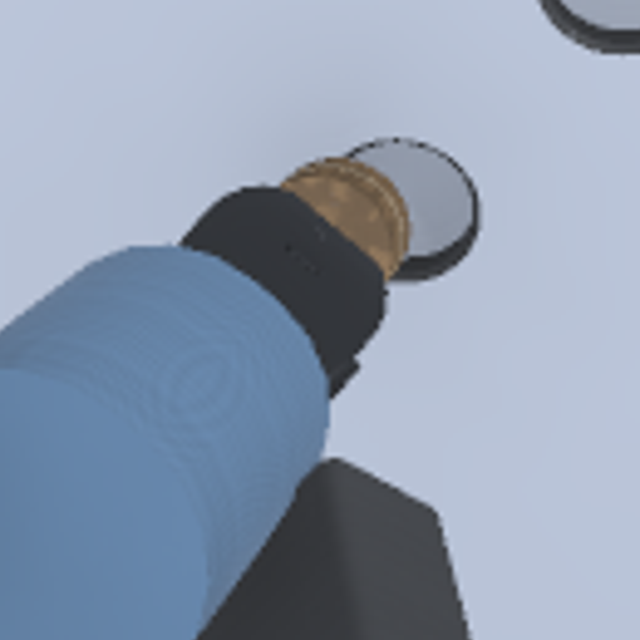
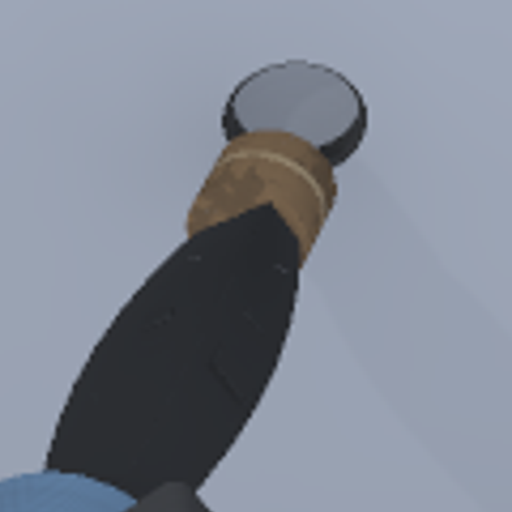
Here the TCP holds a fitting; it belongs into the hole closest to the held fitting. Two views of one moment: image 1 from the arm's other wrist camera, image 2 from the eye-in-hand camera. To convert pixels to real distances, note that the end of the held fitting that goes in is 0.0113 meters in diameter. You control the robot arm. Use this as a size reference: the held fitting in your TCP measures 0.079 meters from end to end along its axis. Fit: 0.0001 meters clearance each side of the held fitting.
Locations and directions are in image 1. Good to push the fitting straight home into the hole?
Not yet. Tilt the fitting's back end 6.7° right and 12.1° farther from the camera, pivoting on its tip. Move the fitting 4.0 mm right and 1.1 mm closer to the camera. Then guide it straight in.
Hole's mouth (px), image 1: (398, 212)
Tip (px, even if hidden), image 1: (339, 226)
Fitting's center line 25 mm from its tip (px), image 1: (267, 300)
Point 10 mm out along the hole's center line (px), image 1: (381, 268)
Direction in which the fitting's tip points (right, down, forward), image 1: [0.39, -0.23, 0.89]
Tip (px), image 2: (277, 178)
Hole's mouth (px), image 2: (294, 121)
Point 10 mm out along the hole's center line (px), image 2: (286, 190)
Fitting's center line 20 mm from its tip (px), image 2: (204, 316)
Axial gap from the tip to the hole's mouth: 3.2 mm
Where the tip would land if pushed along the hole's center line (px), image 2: (279, 157)
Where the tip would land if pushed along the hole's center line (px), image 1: (345, 209)
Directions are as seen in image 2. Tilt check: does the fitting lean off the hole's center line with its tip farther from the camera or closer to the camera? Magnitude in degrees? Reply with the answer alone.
0.0°
